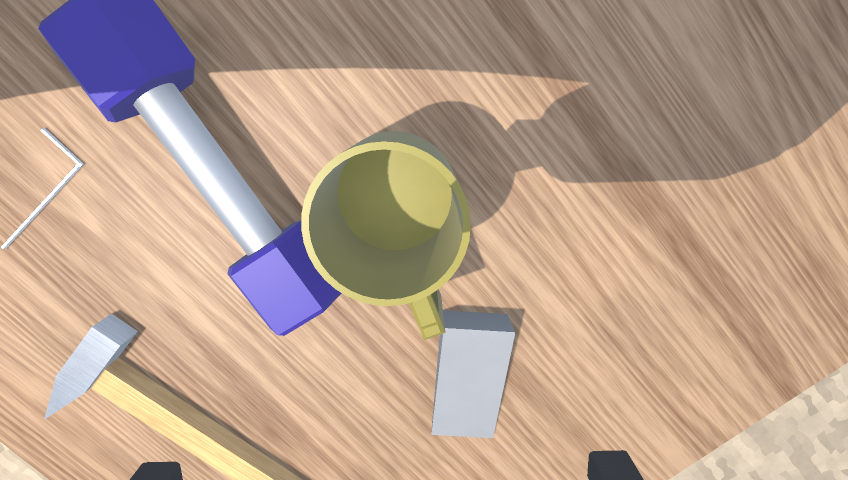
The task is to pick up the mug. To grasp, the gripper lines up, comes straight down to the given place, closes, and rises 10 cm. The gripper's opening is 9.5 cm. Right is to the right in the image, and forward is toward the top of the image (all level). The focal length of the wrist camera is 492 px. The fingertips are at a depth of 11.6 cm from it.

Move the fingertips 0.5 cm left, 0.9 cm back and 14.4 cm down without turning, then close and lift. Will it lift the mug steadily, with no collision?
Yes.

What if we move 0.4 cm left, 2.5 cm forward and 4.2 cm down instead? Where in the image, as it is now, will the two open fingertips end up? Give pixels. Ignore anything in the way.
(223, 306) and (535, 298)

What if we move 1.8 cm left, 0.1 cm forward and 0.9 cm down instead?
(127, 448) and (505, 438)

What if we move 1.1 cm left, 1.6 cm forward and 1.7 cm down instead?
(164, 376) and (531, 367)

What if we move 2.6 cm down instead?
(225, 407) and (557, 399)

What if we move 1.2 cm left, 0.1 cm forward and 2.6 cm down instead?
(183, 406) and (516, 397)

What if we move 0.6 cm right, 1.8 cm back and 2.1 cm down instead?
(247, 471) and (578, 463)

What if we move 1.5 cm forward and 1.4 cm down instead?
(200, 387) and (574, 377)
